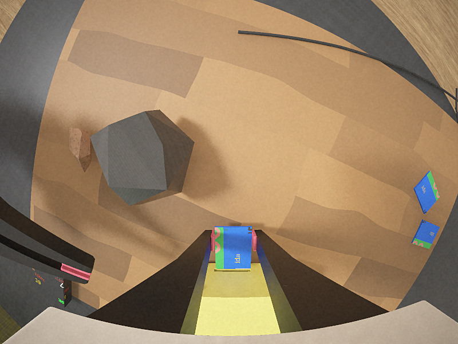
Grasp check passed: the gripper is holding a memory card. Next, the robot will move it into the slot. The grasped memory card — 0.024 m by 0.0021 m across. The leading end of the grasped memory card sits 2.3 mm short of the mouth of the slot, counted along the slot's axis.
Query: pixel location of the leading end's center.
(233, 268)

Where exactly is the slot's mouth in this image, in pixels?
(232, 270)

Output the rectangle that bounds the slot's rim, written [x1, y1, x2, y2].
[214, 268, 250, 271]

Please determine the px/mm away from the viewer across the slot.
0.8

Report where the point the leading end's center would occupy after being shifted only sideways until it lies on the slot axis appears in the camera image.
(232, 267)

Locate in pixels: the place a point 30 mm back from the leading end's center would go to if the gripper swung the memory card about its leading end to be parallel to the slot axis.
(233, 229)

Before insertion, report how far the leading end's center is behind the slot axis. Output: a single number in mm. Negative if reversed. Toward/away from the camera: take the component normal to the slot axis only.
-0.7
